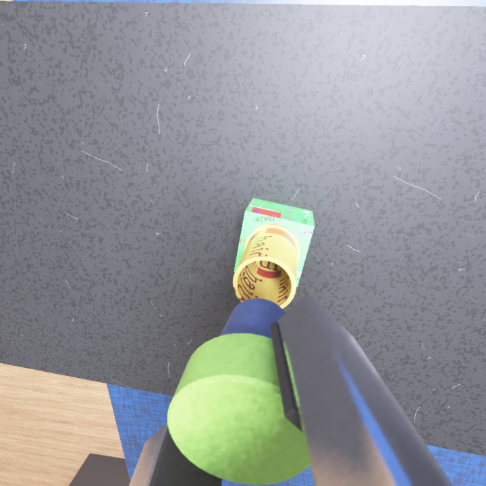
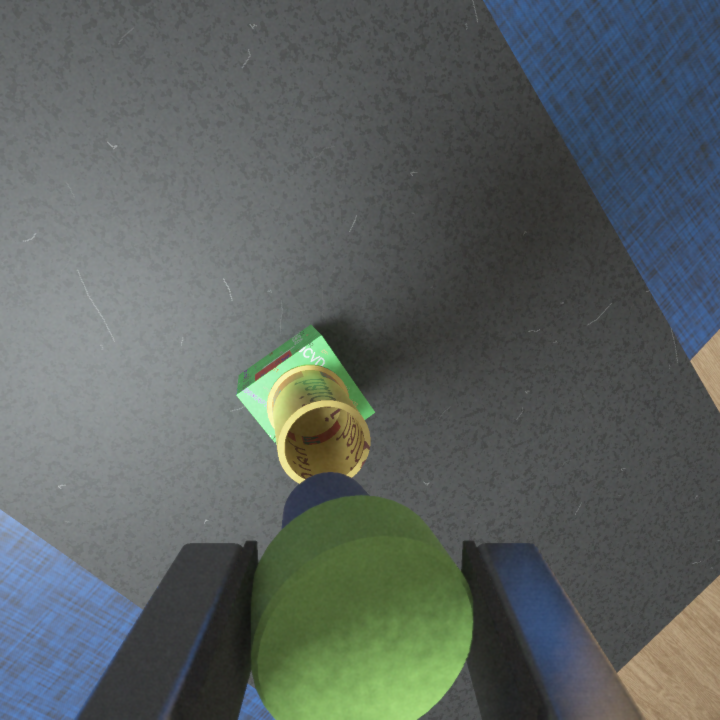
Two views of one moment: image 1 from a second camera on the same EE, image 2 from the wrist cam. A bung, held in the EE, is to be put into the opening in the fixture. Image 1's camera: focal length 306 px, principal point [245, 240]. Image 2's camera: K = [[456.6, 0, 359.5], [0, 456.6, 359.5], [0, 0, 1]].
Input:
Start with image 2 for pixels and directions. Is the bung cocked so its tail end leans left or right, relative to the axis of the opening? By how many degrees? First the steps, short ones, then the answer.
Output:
Tip at [326, 513]
30 mm back along its center line: [350, 585]
If it were straight, that would be at [349, 590]
The difference has a component of 2.5 px right
At about 5.01 px/mm, that's 2.5 / 5.01 = 0.5 mm
Its tail end leans asin(0.5 / 30) = 1° that way, so its tip points left
Final answer: 1° right
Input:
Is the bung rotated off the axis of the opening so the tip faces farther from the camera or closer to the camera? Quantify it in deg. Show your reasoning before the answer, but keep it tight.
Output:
If it were straight, the bung would be seen about 32° from end-on
It's seen about 30° from end-on
Its tail end leans 32 - 30 = 2° closer to the camera, so its tip points farther from the camera
Final answer: 2° farther
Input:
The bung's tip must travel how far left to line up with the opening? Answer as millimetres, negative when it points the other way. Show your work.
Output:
Tip at [326, 513], opening at [325, 445]
Gap along the axis ≈ 40.7 mm
Pushed straight in, it lands at [308, 452]
Its miss has a component of 18.0 px left
Scale that way ≈ 2.87 px/mm
Offset = 18.0 / 2.87 = 6.3 mm
Final answer: -6.3
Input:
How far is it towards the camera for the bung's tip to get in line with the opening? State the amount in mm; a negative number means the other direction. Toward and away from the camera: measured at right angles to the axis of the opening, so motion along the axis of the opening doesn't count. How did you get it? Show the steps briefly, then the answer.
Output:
Image 2: tip at [326, 513], opening at [325, 445]
Image 1: tip at [259, 323], opening at [263, 285]
Let g be the gap along the axis, d the offset away from image 2's camera, and s the offset to the right in image 2
s ≈ -6.3 mm
In image 2 it looks 16.6 mm out along the axis: 0.41 g + 0.91 d + 0.04 s = 16.6
In image 1 it looks 14.8 mm out along the axis: 0.49 g - 0.25 d + 0.83 s = 14.8
Solving: g = 40.9 mm, d = 0.1 mm
Final answer: +0.1
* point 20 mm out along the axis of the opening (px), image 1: [259, 306]
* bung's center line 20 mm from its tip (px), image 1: [253, 361]
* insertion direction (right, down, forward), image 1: [0.17, -0.35, 0.92]
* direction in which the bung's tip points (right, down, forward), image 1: [0.14, -0.38, 0.91]
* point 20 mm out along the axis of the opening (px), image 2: [335, 470]
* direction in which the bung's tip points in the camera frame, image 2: [-0.23, -0.17, 0.96]
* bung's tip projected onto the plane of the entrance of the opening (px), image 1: [269, 276]
